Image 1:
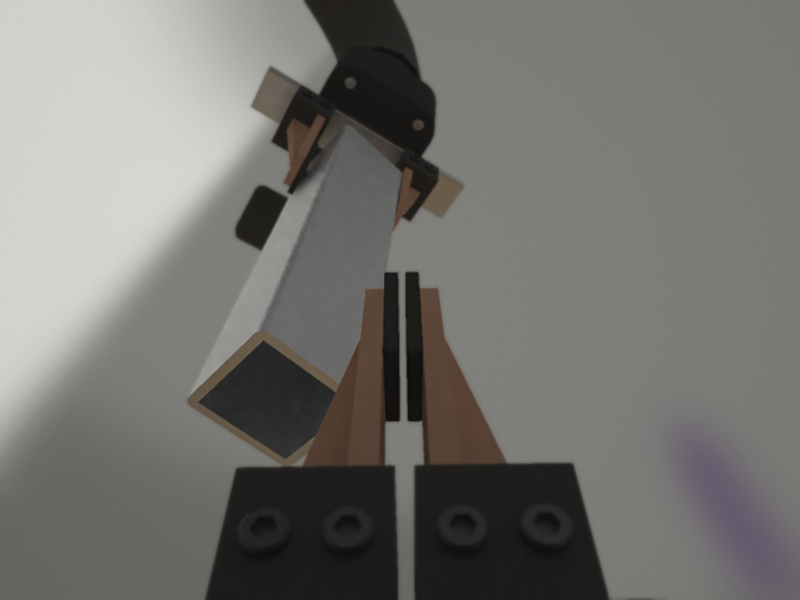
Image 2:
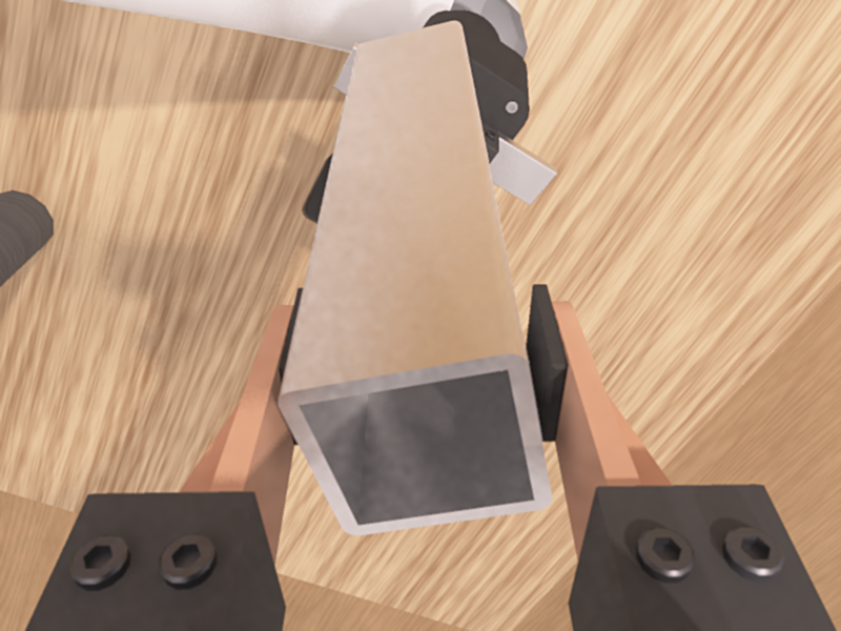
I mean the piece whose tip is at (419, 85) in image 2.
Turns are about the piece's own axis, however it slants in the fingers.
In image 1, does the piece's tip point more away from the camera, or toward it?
Toward
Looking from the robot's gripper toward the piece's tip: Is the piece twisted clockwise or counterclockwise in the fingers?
Counterclockwise
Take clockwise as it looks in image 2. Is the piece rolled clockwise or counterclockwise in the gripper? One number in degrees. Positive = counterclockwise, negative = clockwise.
12.2
